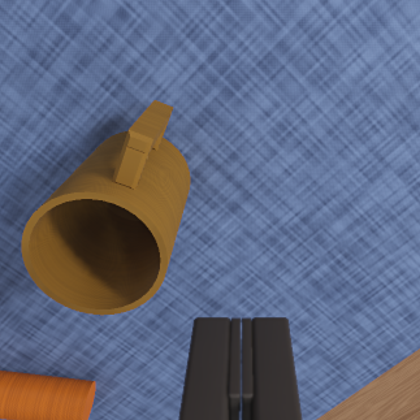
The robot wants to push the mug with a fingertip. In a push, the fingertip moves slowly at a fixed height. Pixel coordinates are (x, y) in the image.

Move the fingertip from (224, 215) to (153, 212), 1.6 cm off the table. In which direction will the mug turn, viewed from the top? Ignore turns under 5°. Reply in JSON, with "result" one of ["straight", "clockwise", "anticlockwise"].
{"result": "clockwise"}
